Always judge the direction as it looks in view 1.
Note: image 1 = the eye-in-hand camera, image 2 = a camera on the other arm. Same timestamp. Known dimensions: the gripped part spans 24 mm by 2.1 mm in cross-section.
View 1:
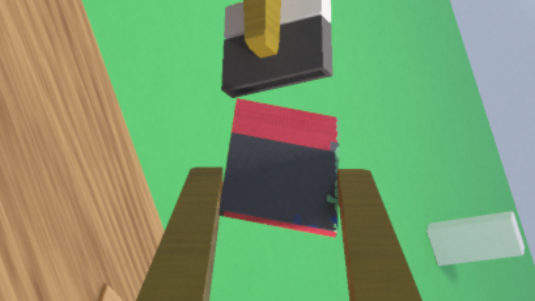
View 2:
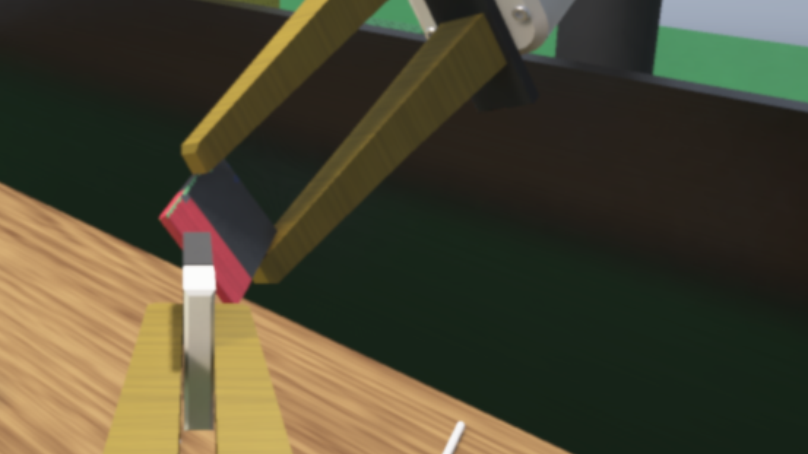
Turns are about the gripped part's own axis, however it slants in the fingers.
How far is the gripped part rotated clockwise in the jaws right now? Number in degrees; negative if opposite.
10
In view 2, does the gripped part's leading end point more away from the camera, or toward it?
Toward
